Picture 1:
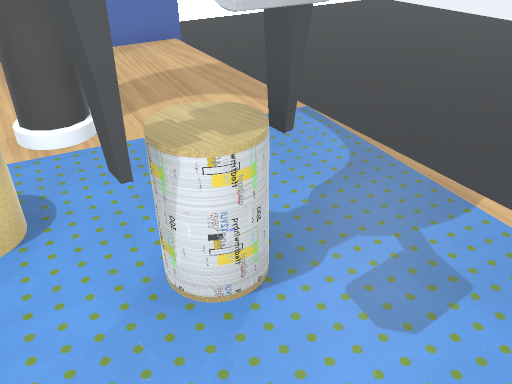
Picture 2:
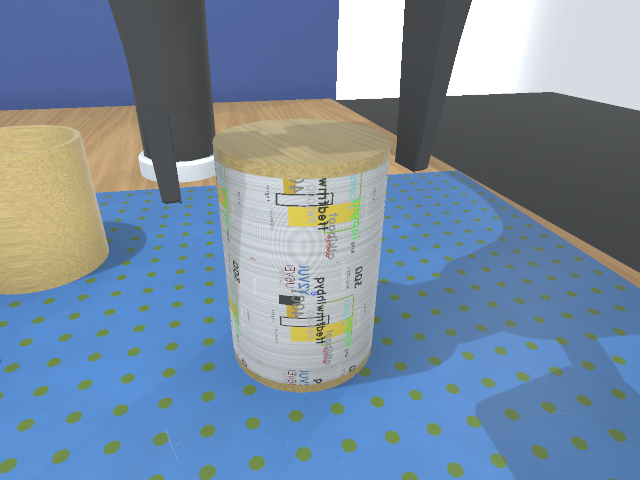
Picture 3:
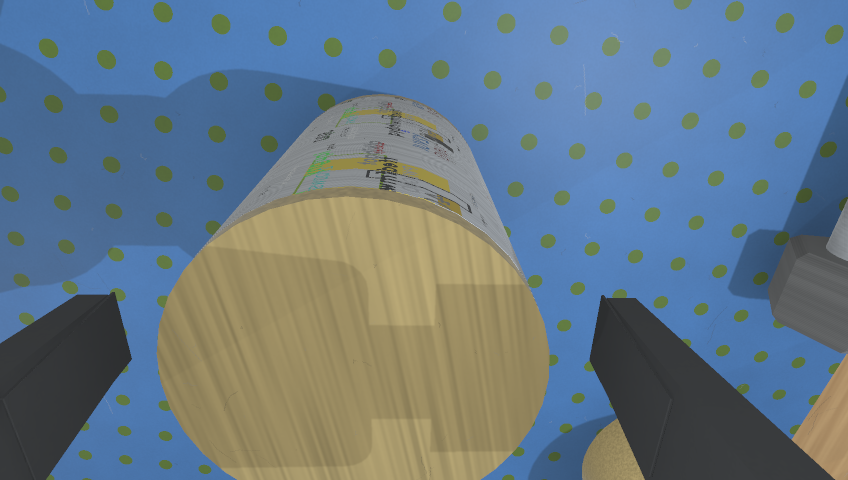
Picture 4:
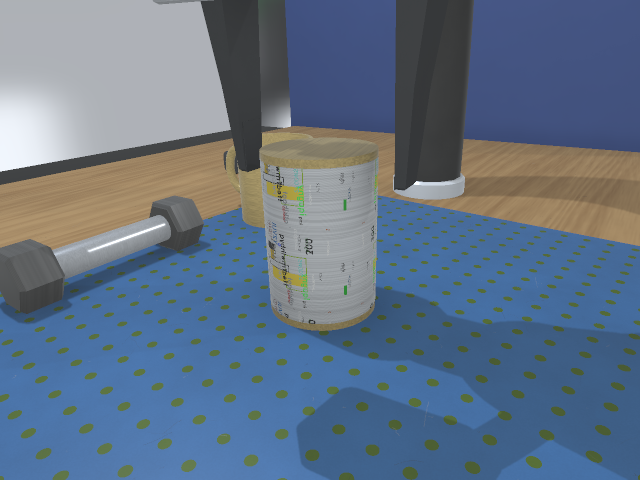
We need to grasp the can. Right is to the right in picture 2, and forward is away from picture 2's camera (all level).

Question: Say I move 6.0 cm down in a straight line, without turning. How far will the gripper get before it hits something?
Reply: All the way
